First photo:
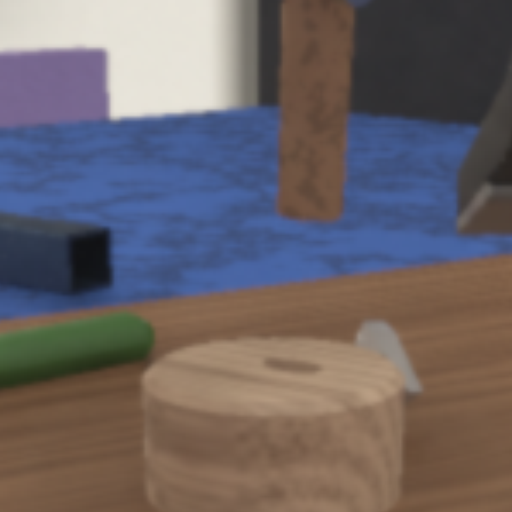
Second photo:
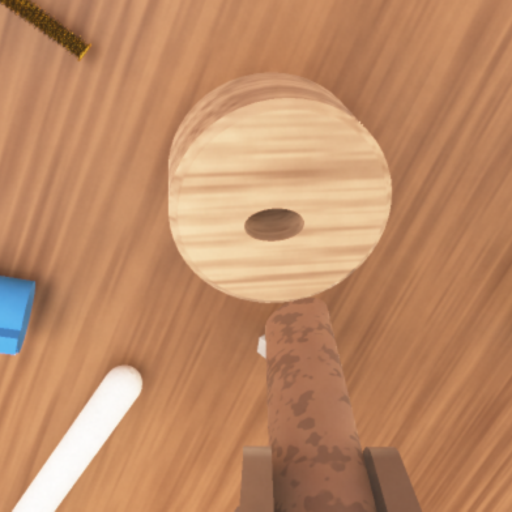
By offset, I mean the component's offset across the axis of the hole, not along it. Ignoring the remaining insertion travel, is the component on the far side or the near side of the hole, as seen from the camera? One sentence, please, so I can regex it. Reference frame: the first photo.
It is on the far side.

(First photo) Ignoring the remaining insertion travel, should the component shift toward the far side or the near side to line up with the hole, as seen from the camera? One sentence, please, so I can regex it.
It should shift toward the near side.

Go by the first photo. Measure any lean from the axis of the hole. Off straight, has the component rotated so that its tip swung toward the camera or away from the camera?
Away from the camera

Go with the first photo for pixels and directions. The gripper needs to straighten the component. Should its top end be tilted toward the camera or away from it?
away

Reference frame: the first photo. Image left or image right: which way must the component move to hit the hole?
Image left

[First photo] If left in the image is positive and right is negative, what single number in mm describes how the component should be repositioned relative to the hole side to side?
+3.2 mm

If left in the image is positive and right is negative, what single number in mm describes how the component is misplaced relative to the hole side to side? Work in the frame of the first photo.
-3.2 mm

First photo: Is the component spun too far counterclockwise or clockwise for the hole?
Counterclockwise

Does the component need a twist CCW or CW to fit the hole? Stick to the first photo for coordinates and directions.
It needs a 29° twist CW.

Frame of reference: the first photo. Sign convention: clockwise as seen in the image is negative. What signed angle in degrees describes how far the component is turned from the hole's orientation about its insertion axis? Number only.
29
